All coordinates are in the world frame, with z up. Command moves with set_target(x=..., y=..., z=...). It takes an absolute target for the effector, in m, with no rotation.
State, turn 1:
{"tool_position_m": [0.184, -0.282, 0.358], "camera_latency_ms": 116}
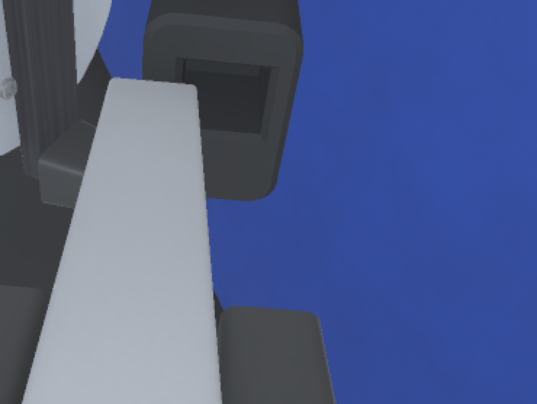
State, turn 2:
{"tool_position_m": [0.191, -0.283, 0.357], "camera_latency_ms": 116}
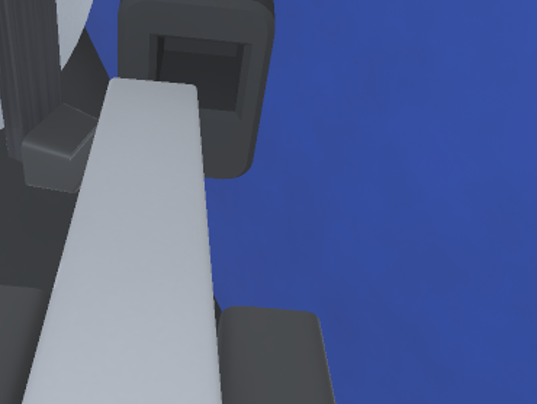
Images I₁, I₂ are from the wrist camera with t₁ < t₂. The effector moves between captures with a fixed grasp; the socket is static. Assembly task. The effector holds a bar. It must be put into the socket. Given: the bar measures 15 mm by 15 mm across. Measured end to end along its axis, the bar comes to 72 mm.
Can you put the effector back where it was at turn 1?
set_target(x=0.184, y=-0.282, z=0.358)
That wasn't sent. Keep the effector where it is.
set_target(x=0.191, y=-0.283, z=0.357)
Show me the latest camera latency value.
116 ms
